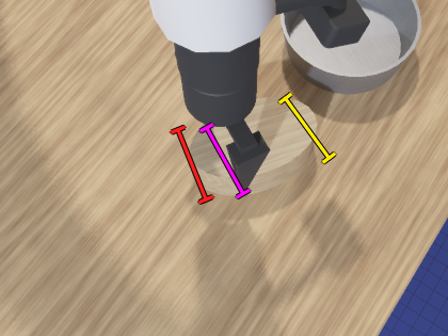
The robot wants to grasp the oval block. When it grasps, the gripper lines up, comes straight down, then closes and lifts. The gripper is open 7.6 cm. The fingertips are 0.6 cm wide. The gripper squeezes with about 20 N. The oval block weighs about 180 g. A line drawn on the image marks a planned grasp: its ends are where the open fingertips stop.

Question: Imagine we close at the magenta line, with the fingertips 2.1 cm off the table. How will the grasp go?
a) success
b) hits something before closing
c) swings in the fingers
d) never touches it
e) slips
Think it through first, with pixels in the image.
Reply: Open fingertips: [206, 127] and [243, 193]
Way in: clear.
The fingers overlap it by 2.0 cm from their tips.
Width at the pads: 6.7 cm
Once gripped, the pads press on it about 15° from head-on.
Weight: about 180 g
Center of mass: [253, 146], 3.1 cm horizontally from the middle of where it's gripped
The pads can hold that.
Answer: a
